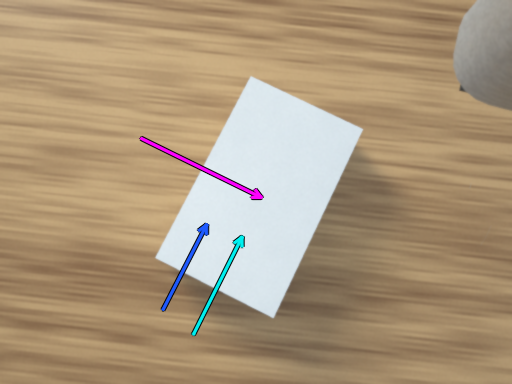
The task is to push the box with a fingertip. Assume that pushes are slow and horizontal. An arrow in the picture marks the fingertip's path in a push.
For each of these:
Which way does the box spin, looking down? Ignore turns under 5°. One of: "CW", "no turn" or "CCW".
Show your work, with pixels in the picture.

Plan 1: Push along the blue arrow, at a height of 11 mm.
Center of mass: (261, 195)
Path: (163, 309) to (206, 225)
Looking along the push, its line passes 20 mm left of the center of mass.
Pushing on the left turns it clockwise.
Answer: CW
